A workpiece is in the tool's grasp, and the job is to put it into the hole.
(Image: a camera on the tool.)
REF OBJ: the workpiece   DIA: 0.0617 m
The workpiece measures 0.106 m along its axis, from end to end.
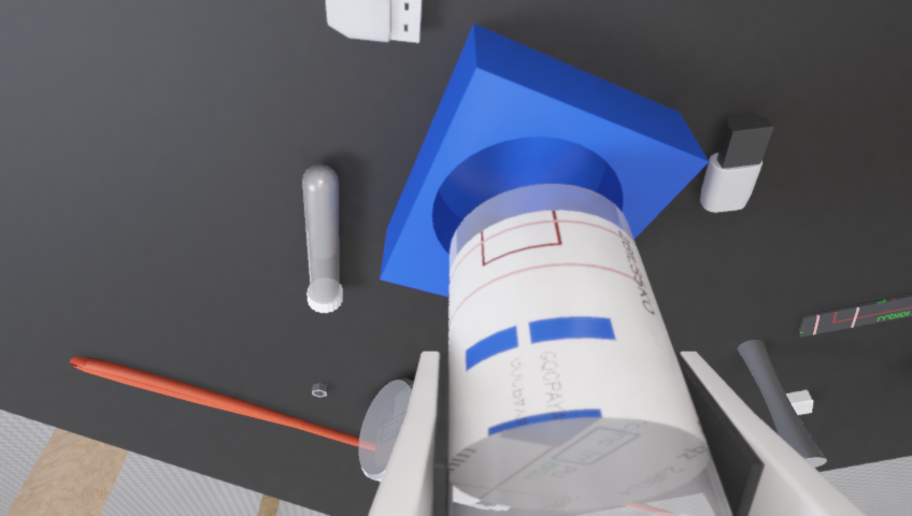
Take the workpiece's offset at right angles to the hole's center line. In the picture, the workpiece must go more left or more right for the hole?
More left
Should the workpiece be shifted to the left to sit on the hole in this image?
Yes
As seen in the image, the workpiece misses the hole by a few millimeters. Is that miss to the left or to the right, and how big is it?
To the right, 2.4 mm
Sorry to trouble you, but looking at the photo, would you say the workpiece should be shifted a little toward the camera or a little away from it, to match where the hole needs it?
toward
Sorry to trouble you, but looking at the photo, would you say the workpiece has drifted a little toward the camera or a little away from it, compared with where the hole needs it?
away
